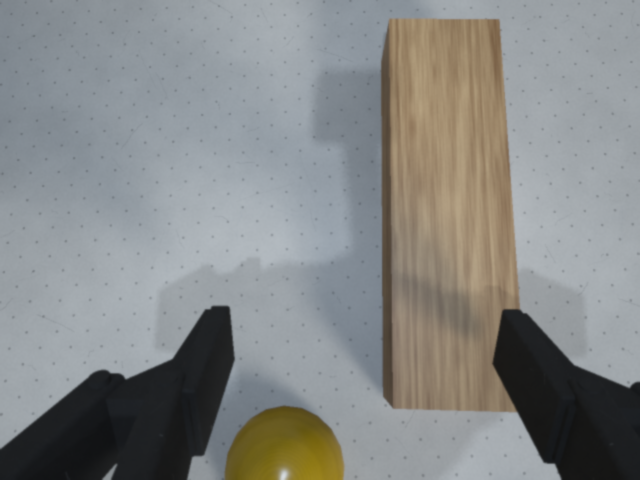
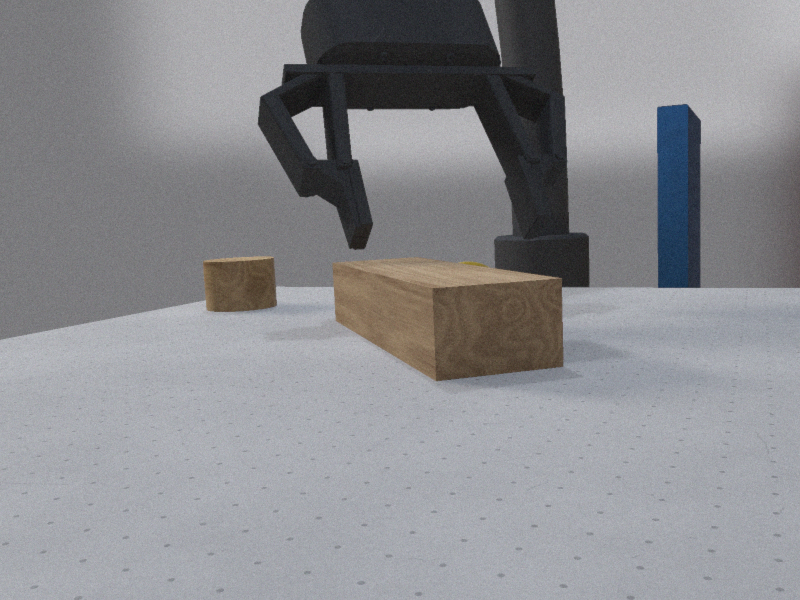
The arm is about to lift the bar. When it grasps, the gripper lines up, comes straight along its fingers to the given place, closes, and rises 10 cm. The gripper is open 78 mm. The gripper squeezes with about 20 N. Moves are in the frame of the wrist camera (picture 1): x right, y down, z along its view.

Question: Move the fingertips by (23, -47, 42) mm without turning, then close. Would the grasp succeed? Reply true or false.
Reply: true
